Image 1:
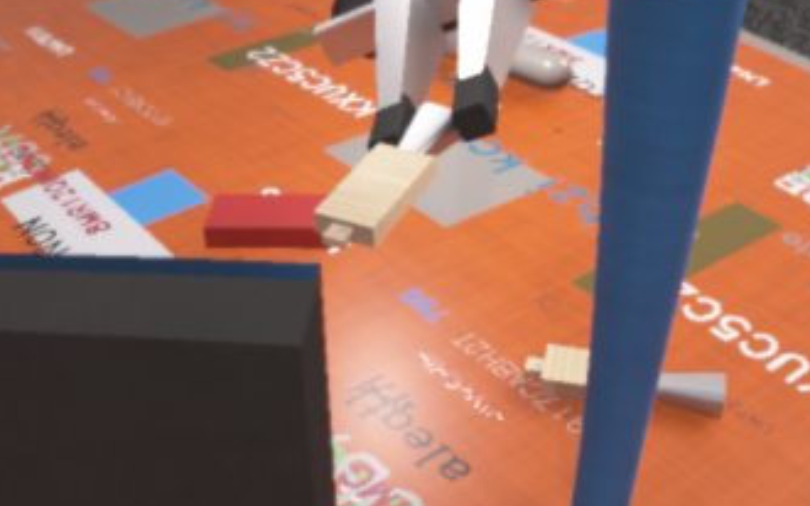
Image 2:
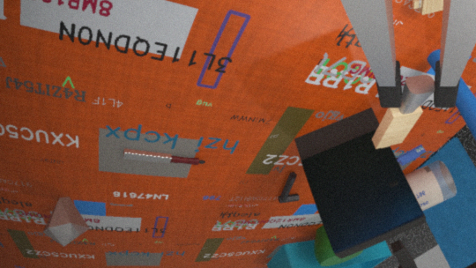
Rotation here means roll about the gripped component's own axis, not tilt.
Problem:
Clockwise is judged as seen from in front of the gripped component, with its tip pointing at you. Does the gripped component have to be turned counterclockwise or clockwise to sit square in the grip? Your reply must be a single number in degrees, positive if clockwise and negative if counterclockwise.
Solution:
-25
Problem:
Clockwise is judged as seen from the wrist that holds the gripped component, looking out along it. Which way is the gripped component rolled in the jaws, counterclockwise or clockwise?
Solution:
Counterclockwise
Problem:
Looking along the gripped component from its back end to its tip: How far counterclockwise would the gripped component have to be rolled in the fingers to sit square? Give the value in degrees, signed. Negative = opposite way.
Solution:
-25
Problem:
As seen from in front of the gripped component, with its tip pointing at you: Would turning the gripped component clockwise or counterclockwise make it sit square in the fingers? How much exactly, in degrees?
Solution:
Counterclockwise, 25 degrees
